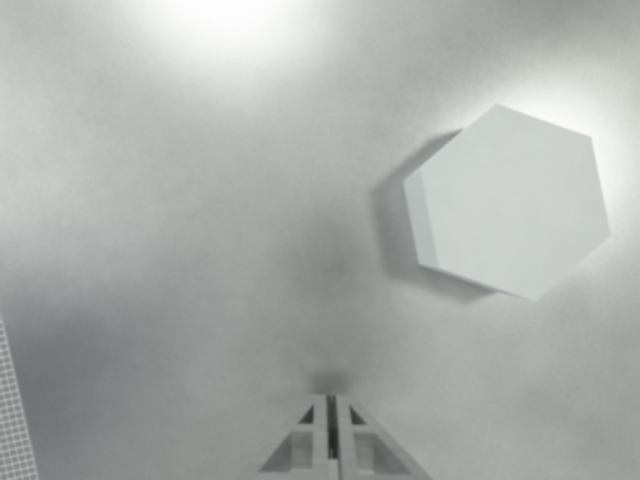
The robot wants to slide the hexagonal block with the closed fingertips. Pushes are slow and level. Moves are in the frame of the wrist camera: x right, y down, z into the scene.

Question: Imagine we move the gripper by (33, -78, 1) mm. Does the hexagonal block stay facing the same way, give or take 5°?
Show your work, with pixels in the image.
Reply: The push goes from (330, 409) to (441, 149).
In the image, it goes mostly up.
The center of mass is at (497, 206).
The push's line passes left of the center of mass.
Pushing up, left of the center of mass, turns it clockwise.
Answer: No.
